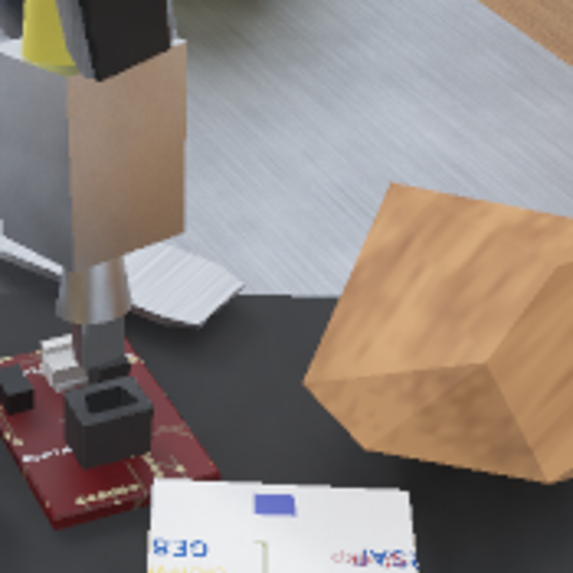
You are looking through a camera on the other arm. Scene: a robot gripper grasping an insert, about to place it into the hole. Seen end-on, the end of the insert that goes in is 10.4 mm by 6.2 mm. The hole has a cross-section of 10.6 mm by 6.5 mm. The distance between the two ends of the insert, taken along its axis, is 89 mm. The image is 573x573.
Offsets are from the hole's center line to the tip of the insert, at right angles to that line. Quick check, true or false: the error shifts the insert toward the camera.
False

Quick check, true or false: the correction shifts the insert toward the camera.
True

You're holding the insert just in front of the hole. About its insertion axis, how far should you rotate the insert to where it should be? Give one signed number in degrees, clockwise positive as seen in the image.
+15.1°

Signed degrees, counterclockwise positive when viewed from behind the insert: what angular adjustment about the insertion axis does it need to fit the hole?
-15.1

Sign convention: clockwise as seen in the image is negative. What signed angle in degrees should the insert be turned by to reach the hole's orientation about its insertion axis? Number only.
-15.1

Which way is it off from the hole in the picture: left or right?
Left

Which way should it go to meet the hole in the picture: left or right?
Right

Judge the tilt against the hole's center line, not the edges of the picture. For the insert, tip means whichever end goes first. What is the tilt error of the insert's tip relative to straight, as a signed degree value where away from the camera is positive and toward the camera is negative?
-8.8°

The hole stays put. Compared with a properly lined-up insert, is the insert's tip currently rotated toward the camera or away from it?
The tip is rotated 8.8° toward the camera.

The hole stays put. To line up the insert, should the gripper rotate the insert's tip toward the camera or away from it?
Rotate the tip 8.8° away from the camera.

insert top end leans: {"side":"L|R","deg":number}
{"side":"L","deg":3.1}

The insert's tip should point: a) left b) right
a

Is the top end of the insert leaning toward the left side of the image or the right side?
Left side
